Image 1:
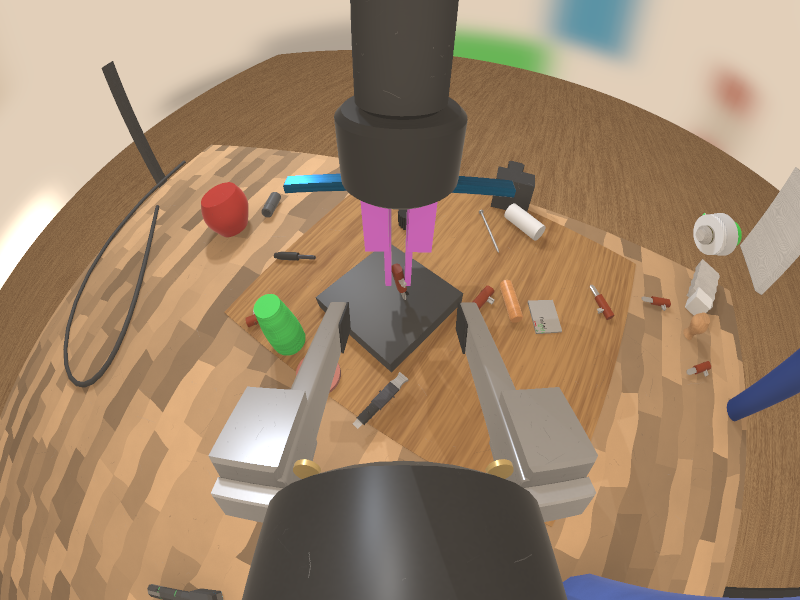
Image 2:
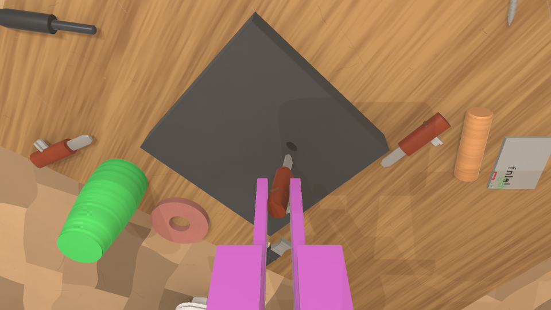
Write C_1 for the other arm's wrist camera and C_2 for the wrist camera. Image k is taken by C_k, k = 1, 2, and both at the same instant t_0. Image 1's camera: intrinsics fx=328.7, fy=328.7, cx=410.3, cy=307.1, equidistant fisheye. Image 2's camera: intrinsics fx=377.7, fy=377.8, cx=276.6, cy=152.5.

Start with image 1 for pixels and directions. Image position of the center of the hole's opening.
[405, 292]

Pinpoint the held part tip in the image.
[404, 298]

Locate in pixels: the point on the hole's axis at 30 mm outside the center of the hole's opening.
[404, 268]

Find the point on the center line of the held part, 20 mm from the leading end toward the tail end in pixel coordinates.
[400, 283]

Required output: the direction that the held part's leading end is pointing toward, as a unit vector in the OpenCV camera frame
[0.14, 0.54, 0.83]

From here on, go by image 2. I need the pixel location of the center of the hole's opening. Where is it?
[291, 146]

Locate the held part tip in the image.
[289, 156]

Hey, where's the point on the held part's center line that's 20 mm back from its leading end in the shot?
[282, 183]

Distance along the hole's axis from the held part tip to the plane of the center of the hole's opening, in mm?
0.3 mm

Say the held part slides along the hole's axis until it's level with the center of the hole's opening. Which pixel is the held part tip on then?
[289, 156]

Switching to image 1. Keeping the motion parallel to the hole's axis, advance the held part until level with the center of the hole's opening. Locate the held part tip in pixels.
[404, 298]

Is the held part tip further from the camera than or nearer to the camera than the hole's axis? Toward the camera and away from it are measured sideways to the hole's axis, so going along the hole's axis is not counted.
Nearer

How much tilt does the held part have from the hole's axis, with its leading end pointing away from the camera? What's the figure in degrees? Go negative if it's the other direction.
0

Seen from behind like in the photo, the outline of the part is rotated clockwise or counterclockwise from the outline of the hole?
clockwise

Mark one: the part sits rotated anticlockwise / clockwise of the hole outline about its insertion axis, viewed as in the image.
clockwise

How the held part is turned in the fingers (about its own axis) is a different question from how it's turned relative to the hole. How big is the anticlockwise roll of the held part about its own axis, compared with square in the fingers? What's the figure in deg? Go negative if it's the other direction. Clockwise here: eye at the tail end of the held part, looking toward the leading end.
27

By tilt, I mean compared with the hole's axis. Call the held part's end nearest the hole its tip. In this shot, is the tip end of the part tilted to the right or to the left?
It's tilted to the right.
